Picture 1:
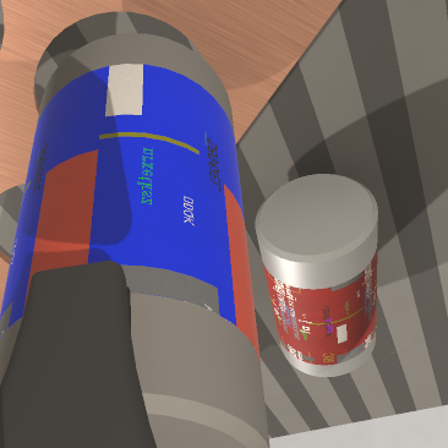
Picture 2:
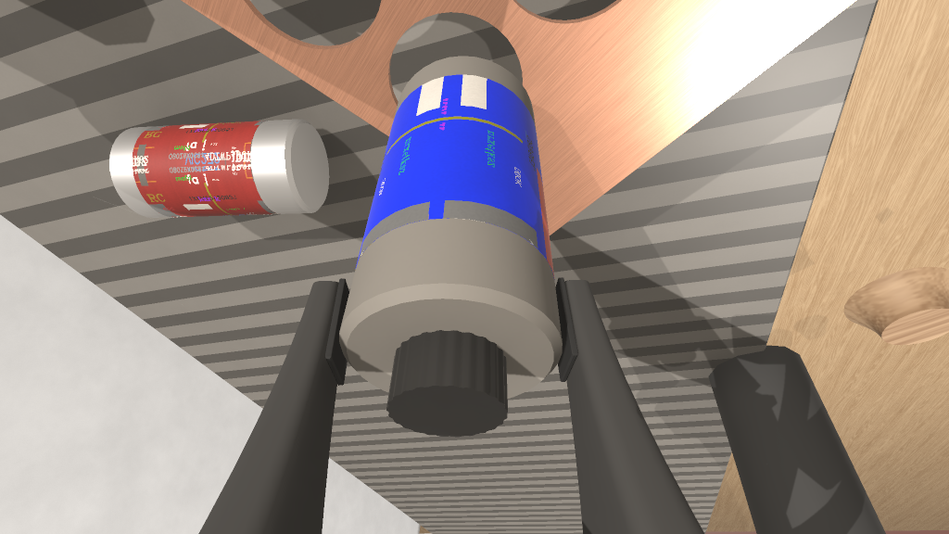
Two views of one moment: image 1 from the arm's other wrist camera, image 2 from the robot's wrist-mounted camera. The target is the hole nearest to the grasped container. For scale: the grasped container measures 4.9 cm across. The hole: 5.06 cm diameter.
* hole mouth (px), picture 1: [124, 102]
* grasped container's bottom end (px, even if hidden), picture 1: [136, 123]
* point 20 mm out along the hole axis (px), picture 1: [121, 148]
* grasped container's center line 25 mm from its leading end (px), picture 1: [134, 188]
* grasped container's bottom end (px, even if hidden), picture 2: [465, 121]
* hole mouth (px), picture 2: [455, 84]
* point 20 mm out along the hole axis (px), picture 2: [450, 111]
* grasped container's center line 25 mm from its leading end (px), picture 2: [462, 163]
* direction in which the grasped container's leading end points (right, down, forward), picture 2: [0.02, -0.75, 0.66]
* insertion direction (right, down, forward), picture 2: [0.06, -0.74, 0.67]
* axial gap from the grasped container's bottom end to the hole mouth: 17 mm
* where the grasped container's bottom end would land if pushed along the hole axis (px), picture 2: [468, 98]
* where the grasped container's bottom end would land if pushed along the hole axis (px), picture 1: [138, 83]

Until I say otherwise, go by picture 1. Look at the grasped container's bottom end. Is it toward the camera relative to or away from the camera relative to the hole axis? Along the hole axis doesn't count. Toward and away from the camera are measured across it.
toward

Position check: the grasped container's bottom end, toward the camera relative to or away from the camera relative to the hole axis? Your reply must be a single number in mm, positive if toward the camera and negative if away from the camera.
6

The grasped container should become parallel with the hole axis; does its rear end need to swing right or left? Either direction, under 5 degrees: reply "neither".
neither

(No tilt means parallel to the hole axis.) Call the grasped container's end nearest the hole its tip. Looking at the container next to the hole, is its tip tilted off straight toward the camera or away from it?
Its tip is tilted off away from the camera.

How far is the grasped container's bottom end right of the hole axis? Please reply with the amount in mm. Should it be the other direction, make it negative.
4

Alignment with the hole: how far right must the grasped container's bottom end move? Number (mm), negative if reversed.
-4
